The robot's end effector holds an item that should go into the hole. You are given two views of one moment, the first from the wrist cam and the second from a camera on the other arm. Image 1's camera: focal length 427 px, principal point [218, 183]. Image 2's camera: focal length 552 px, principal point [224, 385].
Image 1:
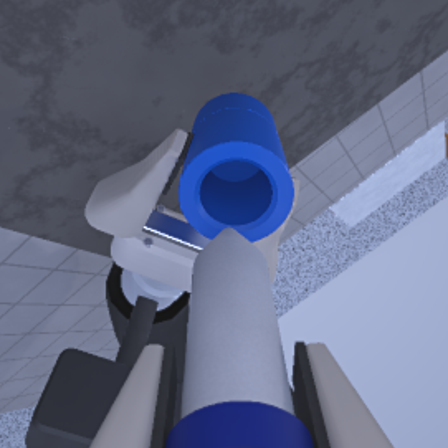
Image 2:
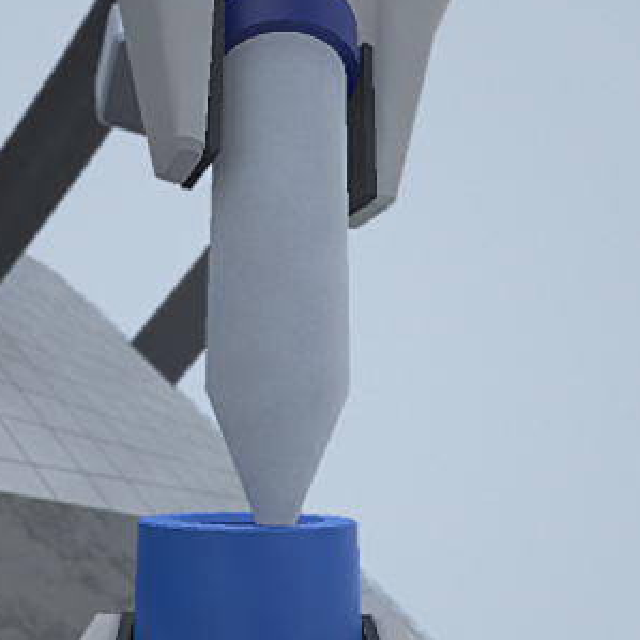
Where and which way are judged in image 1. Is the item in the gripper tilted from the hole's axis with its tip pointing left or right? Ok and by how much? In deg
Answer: Left, 1°
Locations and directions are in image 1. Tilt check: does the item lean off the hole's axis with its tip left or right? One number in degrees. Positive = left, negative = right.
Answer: 1
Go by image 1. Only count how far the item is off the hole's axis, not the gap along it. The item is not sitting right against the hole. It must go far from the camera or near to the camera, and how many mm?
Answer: Near to the camera, by 15.1 mm.
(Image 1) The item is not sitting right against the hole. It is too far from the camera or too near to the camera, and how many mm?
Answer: Too far from the camera, by 15.1 mm.
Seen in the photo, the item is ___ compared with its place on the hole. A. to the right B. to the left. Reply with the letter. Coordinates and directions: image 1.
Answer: B
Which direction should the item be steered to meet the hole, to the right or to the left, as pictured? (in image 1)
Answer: It should be steered to the right.
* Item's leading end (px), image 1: [228, 234]
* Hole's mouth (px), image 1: [235, 196]
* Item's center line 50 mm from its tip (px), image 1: [233, 341]
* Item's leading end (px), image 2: [275, 524]
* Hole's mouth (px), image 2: [246, 518]
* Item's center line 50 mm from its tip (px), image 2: [278, 225]
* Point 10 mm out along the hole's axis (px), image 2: [246, 462]
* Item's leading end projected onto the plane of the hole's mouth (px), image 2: [275, 526]
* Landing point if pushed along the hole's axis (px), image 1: [228, 234]
